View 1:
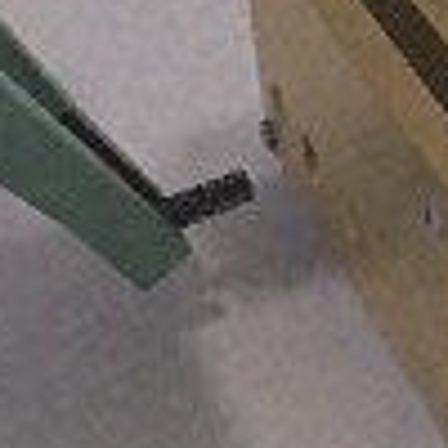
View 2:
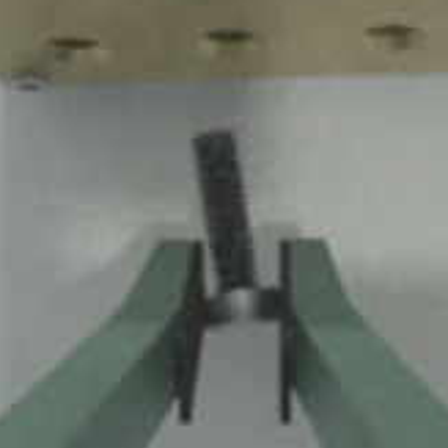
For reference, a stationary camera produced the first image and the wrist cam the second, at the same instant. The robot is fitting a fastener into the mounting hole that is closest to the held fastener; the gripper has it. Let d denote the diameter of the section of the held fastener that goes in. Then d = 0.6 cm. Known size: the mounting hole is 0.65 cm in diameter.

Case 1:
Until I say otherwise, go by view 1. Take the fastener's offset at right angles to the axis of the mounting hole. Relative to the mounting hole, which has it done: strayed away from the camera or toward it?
away

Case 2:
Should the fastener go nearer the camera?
Yes

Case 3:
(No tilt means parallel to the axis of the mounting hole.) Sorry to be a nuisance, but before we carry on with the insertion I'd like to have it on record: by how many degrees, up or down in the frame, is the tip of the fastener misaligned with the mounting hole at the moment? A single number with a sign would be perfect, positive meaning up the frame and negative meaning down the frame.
+7.7°

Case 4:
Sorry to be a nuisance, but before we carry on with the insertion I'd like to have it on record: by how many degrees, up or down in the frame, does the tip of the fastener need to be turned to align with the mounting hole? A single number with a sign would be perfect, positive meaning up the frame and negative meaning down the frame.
-7.7°

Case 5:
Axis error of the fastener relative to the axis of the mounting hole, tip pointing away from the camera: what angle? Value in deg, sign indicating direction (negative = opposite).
5.8

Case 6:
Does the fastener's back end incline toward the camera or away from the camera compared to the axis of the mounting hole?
toward
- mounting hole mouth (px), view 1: (310, 158)
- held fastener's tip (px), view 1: (247, 184)
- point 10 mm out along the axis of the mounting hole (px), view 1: (250, 172)
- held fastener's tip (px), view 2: (213, 134)
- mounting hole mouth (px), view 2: (229, 43)
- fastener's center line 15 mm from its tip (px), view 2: (233, 256)
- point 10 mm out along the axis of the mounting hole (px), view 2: (229, 124)
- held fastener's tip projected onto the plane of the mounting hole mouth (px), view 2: (213, 53)
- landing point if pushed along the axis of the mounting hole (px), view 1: (309, 169)
